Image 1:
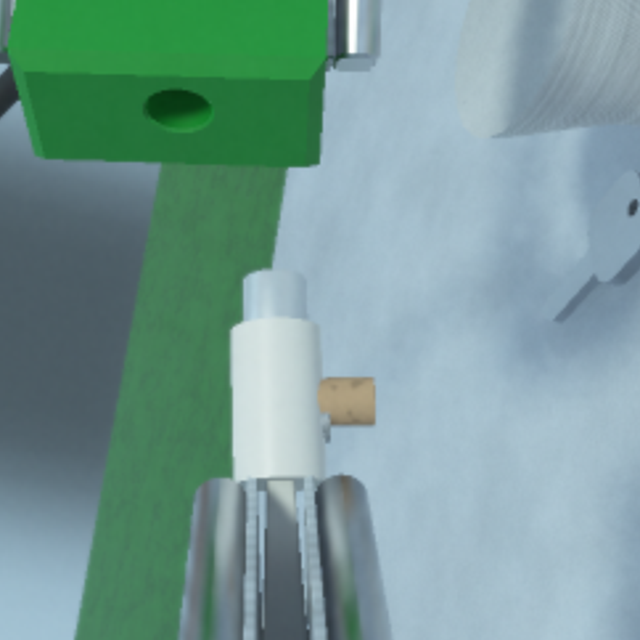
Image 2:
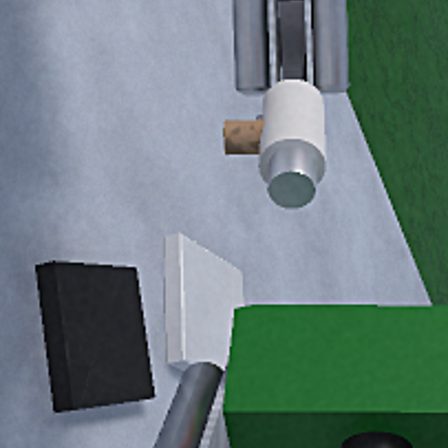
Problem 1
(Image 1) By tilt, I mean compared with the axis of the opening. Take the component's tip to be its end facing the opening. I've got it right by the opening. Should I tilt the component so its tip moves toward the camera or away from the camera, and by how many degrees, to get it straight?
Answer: Tip away from the camera, 12°
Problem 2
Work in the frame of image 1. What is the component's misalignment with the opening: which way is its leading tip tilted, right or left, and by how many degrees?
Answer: Left, 5 degrees
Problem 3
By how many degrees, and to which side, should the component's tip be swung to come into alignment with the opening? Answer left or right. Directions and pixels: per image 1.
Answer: 5 degrees, right
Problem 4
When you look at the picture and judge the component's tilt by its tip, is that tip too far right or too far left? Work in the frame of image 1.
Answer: The tip is too far left.
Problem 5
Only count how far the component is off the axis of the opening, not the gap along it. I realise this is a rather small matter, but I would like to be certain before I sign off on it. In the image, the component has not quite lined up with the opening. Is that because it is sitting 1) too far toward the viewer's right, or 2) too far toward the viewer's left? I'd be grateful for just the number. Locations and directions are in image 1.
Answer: 1
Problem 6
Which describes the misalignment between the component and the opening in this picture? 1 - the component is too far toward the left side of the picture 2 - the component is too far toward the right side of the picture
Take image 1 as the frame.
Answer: 2
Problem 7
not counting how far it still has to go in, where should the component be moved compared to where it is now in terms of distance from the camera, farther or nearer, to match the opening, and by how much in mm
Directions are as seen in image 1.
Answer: farther, 3 mm
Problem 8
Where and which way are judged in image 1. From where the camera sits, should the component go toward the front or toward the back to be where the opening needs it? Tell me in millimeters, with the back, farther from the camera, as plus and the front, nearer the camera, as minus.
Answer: +3 mm
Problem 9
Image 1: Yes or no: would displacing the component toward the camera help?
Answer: No
